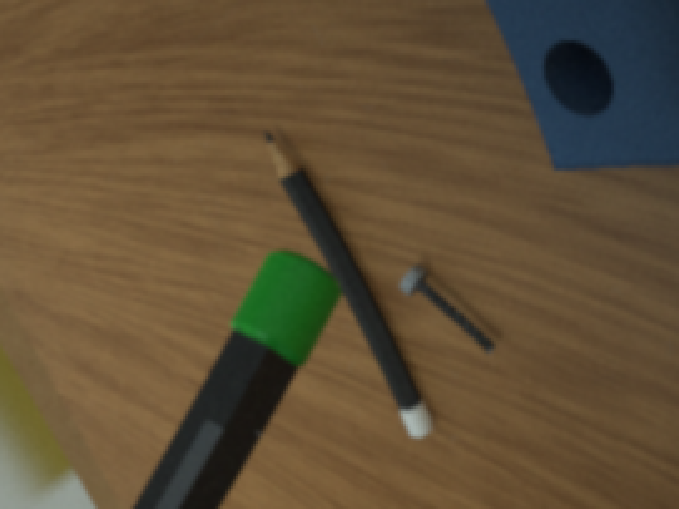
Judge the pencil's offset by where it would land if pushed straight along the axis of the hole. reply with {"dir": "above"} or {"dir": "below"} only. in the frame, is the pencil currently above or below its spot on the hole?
{"dir": "below"}

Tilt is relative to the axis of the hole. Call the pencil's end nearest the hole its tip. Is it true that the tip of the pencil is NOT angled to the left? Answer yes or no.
no

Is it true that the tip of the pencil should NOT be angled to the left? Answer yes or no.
yes

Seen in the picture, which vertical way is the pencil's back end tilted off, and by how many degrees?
Down, 20°

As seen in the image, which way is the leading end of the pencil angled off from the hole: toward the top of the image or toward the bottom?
top

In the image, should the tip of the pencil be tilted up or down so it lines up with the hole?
down
